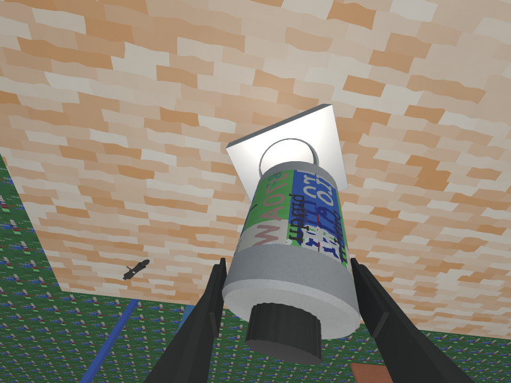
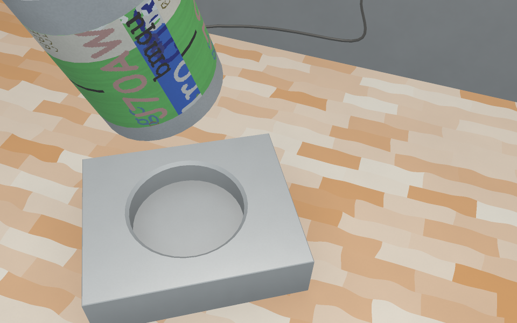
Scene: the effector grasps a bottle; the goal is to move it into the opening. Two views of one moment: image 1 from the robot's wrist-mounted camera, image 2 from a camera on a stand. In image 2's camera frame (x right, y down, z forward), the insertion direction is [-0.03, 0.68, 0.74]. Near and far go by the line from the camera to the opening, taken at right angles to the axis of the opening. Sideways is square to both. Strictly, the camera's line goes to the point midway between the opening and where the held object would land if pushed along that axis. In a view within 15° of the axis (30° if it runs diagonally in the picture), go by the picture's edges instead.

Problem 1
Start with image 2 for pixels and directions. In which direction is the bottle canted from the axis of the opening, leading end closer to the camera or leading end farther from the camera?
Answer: Farther
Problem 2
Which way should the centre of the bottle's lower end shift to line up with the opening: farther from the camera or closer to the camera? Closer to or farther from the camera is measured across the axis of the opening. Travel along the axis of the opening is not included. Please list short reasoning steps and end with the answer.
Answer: Image 2: leading end at [162, 88], opening at [187, 205]
Image 1: leading end at [295, 193], opening at [288, 168]
Let g be the gap along the axis, d the offset away from image 2's camera, and s the offset to the right in image 2
s ≈ -4.6 mm
In image 2 it looks 53.9 mm out along the axis: 0.61 g + 0.79 d + 0.01 s = 53.9
In image 1 it looks 18.8 mm out along the axis: 0.36 g - 0.92 d + 0.13 s = 18.8
Solving: g = 76.8 mm, d = 9.0 mm
=> Closer
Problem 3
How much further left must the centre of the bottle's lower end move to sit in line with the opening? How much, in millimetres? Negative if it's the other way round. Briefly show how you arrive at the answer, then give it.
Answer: Leading end at [162, 88], opening at [187, 205]
Gap along the axis ≈ 76.6 mm
Pushed straight in, it lands at [177, 194]
Its miss has a component of 8.2 px left
Scale that way ≈ 1.79 px/mm
Offset = 8.2 / 1.79 = 4.6 mm
=> -4.6
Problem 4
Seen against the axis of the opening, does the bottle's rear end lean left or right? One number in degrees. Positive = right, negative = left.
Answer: -16
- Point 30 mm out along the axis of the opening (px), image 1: [293, 178]
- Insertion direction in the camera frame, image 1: [0.00, -0.45, 0.89]
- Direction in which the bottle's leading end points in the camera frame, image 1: [0.21, -0.65, 0.73]
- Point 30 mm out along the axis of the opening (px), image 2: [182, 169]
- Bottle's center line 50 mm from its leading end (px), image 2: [112, 6]
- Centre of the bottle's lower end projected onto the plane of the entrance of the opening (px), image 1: [282, 163]
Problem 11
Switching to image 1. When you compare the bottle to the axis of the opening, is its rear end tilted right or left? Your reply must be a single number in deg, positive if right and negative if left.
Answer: -17
